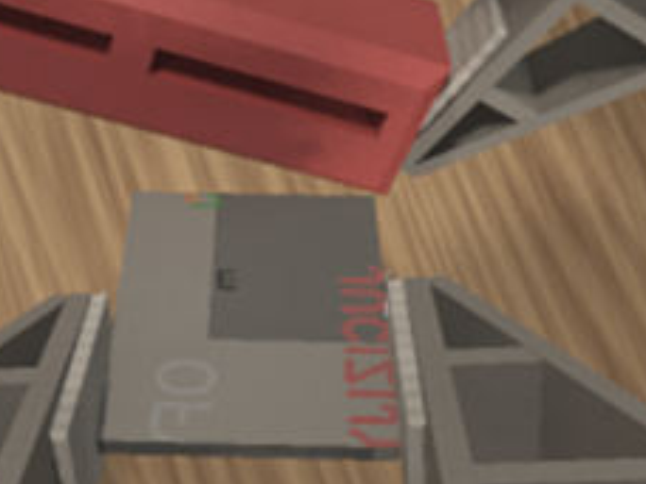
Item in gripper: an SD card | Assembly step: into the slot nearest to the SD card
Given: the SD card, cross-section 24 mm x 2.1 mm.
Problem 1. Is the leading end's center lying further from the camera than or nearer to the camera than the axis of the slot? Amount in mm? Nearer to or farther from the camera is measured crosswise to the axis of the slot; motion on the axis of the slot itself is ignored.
Further, 5.6 mm
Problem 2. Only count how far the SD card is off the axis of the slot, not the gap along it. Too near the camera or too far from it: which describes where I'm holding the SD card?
Too far from it.
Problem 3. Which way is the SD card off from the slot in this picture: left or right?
left
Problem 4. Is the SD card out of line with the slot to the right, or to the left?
left
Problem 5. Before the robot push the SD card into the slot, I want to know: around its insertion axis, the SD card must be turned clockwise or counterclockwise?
Clockwise
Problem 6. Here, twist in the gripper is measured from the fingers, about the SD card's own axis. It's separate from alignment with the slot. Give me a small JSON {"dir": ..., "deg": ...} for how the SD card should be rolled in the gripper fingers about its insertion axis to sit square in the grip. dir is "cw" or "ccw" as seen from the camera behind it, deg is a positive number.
{"dir": "ccw", "deg": 5}
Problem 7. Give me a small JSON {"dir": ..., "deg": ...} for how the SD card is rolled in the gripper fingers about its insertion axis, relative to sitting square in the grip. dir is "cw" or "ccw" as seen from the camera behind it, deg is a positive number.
{"dir": "cw", "deg": 5}
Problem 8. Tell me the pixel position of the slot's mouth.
(269, 94)
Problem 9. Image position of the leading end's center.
(253, 200)
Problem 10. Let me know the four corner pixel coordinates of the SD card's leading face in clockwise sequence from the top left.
(132, 190), (374, 194), (373, 211), (133, 206)
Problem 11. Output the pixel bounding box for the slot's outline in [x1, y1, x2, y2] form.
[146, 47, 389, 138]
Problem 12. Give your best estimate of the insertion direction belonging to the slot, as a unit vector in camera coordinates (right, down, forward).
[0.03, -0.64, 0.77]
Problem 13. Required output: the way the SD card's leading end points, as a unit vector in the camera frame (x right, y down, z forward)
[0.03, -0.64, 0.77]
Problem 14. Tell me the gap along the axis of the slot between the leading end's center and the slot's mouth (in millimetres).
10.7 mm
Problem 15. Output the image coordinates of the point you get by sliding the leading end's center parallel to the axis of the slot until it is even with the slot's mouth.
(254, 138)
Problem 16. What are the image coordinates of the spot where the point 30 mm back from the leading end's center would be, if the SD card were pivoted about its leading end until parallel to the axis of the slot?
(247, 431)
